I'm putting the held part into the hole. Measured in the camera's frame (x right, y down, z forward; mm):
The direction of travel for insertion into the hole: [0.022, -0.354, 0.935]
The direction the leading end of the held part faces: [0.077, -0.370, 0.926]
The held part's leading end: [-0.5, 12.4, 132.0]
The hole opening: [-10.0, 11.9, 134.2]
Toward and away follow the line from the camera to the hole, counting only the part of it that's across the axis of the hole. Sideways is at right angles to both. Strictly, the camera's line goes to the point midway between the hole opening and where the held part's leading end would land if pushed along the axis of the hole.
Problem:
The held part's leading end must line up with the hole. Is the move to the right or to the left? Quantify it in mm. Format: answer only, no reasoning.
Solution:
left, 9 mm
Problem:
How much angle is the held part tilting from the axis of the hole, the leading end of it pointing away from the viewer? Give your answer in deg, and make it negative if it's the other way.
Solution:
-1
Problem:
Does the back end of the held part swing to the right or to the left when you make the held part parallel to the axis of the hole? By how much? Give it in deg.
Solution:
right, 3 degrees
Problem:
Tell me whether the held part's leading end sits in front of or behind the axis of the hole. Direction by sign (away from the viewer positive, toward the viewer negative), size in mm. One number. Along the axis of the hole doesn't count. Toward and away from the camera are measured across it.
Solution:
-2
